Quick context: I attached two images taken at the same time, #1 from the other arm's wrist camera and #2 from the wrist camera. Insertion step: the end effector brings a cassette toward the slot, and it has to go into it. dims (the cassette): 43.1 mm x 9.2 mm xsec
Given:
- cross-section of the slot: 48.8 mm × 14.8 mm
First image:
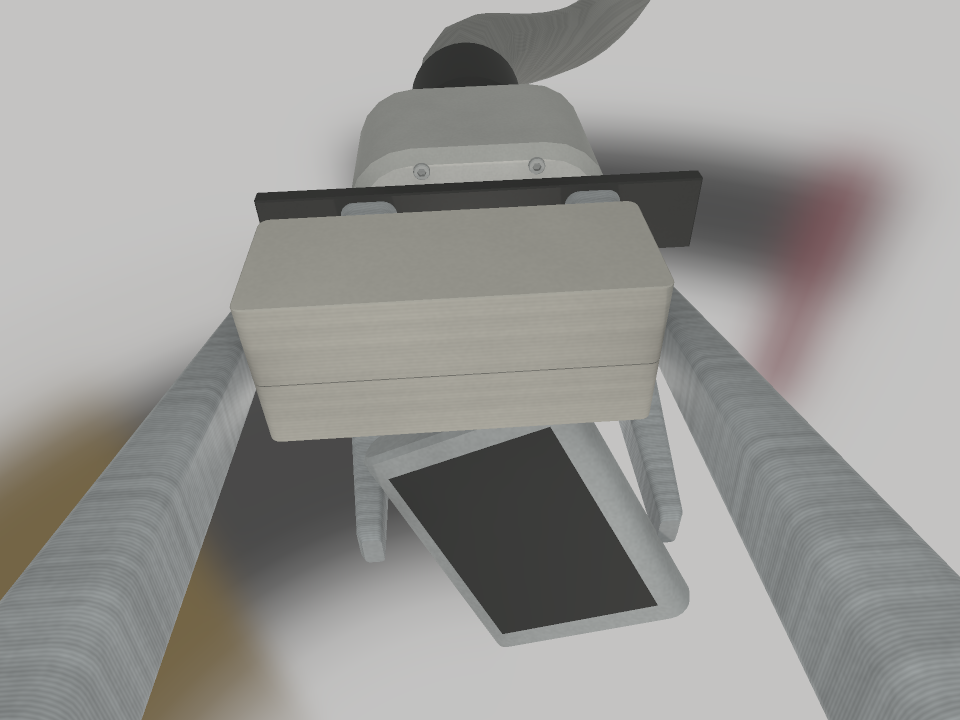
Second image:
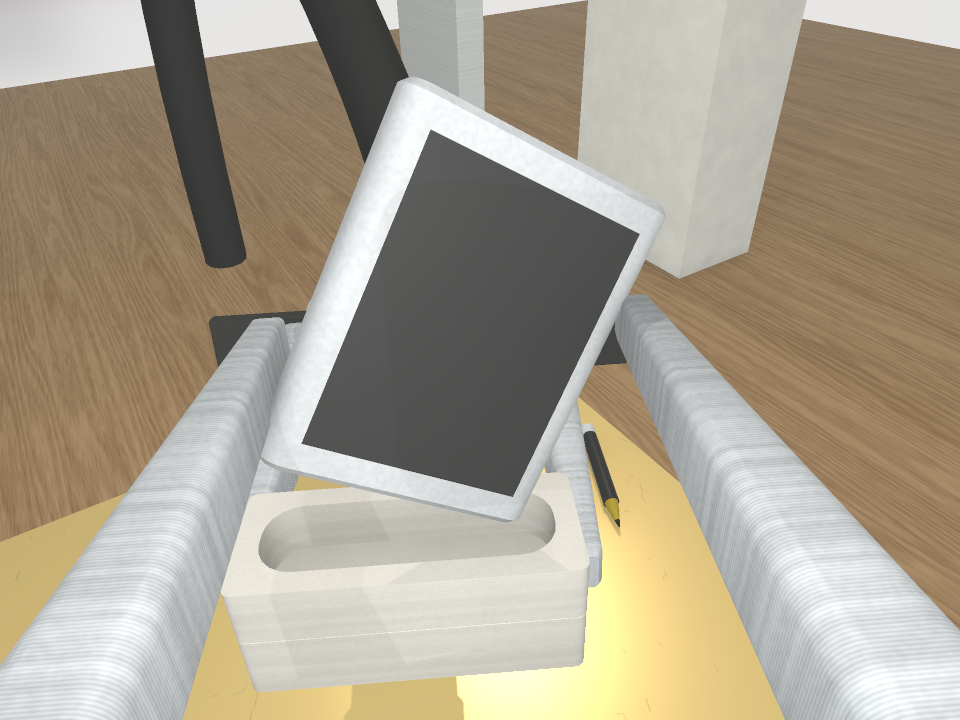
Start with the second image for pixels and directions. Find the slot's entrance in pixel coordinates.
(408, 528)
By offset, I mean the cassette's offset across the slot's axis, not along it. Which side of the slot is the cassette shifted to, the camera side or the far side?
The camera side, 4.2 mm.
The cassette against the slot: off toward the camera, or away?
toward the camera
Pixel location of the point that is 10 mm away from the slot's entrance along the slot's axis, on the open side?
(402, 483)
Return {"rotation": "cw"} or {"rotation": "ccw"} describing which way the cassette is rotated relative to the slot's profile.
{"rotation": "ccw"}
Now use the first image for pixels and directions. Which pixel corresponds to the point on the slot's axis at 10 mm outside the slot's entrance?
(461, 422)
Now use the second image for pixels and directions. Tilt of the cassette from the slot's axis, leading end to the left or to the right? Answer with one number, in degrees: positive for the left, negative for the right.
29.2
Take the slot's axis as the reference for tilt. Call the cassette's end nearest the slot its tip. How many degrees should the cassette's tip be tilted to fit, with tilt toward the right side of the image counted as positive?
29.2°
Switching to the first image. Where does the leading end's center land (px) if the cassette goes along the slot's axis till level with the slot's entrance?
(453, 361)
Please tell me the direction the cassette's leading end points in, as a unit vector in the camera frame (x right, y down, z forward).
[-0.49, -0.79, -0.35]
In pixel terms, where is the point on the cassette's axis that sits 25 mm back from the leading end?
(523, 518)
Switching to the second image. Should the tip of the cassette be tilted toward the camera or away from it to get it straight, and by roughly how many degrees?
Away from the camera, 15.0°
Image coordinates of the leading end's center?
(394, 486)
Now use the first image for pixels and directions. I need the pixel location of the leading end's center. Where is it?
(456, 417)
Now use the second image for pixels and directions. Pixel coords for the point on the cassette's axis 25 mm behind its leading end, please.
(460, 337)
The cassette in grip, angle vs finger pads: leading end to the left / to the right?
left
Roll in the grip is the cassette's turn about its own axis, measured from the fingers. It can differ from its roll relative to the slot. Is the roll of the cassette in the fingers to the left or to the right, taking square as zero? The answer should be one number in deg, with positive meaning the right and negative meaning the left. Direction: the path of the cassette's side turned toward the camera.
18.7
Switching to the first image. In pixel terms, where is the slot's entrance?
(459, 378)
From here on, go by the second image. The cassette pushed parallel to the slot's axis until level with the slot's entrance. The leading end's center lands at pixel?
(402, 548)
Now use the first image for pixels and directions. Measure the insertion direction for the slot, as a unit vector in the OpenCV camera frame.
[-0.02, -0.76, -0.66]
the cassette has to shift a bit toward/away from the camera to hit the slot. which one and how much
toward, 4.3 mm
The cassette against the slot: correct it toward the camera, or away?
toward the camera
